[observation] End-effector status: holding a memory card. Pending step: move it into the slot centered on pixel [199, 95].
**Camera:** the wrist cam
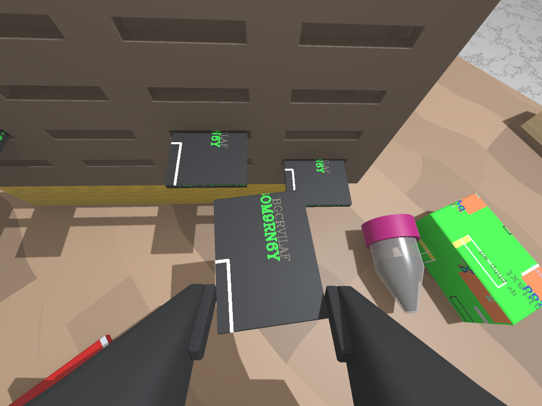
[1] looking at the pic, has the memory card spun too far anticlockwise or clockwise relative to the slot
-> anticlockwise
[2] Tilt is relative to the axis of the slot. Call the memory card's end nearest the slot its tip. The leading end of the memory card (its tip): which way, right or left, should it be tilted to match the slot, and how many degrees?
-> Right, 5°
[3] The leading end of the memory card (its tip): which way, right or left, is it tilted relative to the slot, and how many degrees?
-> Left, 5°
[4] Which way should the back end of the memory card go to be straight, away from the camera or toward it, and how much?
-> Away from the camera, 2 degrees.
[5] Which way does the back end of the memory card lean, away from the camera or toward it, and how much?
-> Toward the camera, 2 degrees.
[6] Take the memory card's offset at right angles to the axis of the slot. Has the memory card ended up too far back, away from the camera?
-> Yes
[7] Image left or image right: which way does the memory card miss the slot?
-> Image right
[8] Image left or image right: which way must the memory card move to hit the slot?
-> Image left
